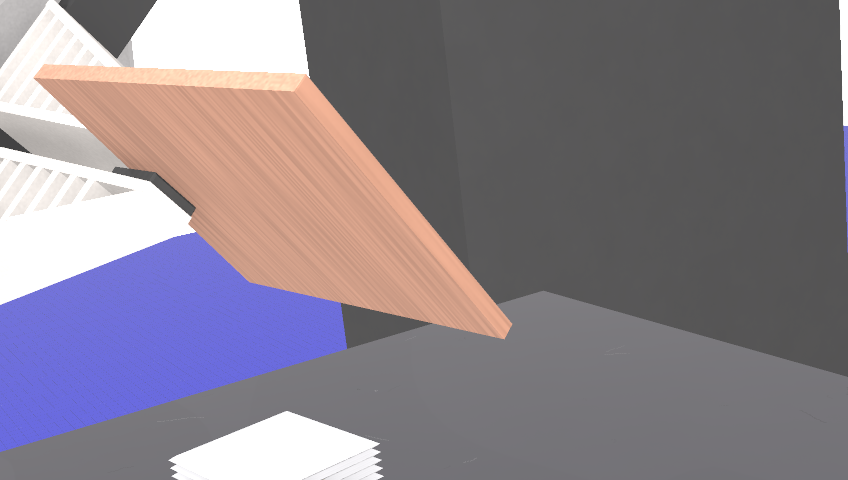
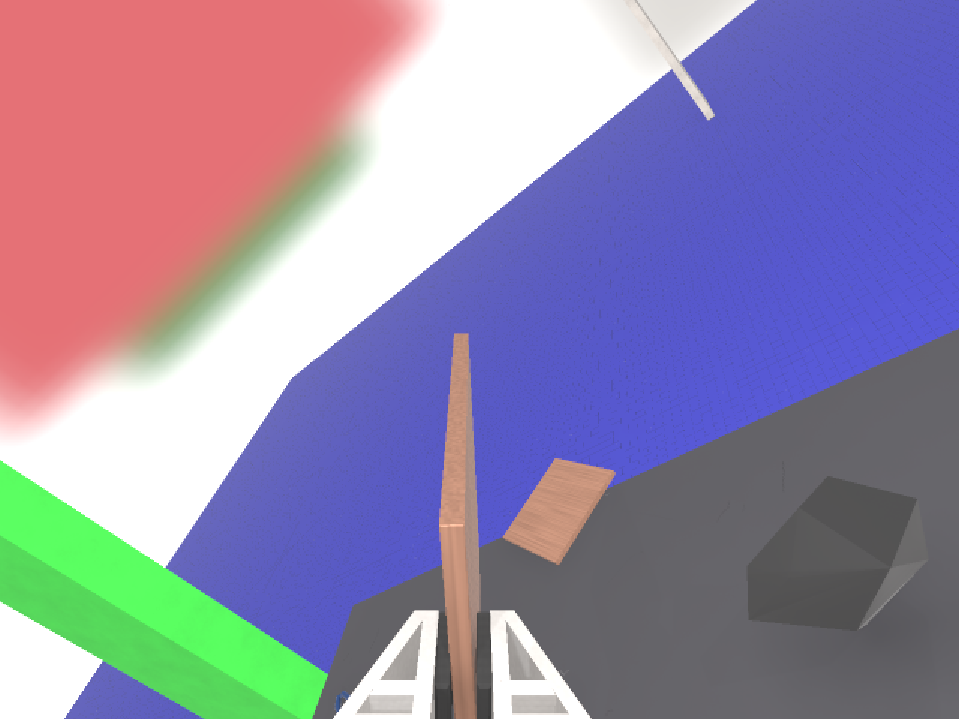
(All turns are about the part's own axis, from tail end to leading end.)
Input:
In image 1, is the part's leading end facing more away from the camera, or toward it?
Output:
Toward
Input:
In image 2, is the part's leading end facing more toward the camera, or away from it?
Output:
Away
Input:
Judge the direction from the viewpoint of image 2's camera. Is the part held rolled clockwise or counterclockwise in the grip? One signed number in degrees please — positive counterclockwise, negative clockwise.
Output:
3
